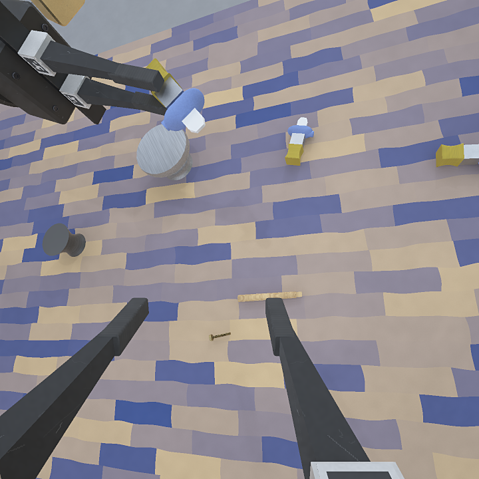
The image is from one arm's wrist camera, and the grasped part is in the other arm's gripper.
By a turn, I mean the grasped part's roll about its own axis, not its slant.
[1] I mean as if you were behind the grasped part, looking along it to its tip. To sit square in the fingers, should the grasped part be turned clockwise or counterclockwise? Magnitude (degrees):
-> 8 degrees counterclockwise

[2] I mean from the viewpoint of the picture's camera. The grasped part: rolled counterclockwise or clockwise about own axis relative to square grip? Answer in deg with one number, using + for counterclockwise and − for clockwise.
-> 8

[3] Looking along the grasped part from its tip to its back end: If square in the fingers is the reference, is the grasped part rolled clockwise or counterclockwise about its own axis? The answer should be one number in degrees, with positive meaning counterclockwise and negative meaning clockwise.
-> 8
